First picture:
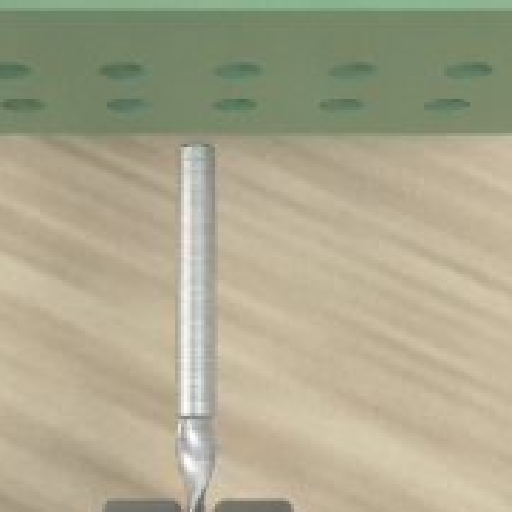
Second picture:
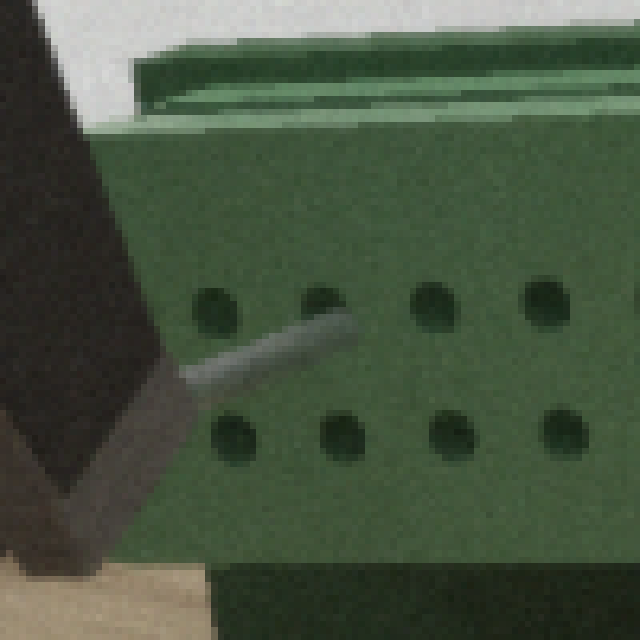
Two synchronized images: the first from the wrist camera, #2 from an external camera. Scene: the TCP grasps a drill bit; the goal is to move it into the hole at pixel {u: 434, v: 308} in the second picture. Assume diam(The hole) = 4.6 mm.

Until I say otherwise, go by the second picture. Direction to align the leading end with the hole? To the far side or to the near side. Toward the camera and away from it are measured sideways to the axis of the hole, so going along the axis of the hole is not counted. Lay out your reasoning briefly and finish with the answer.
The second picture: leading end at (344, 330), hole at (434, 308)
The first picture: leading end at (196, 147), hole at (238, 71)
Let g be the gap along the axis, d the offset away from the second picture's camera, and s the offset downward in the second picture
s ≈ -1.0 mm
In the second picture it looks 7.2 mm out along the axis: 0.58 g + 0.82 d = 7.2
In the first picture it looks 6.8 mm out along the axis: 0.95 g + 0.08 d + 0.31 s = 6.8
Solving: g = 7.2 mm, d = 3.7 mm
Final answer: Near side
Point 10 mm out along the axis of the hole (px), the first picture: (239, 177)
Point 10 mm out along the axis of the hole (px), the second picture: (365, 335)
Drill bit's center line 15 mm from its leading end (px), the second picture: (237, 373)
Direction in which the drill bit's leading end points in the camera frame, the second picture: [0.41, -0.20, 0.89]
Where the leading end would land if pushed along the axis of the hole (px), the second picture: (393, 310)
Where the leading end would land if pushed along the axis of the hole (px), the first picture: (196, 71)
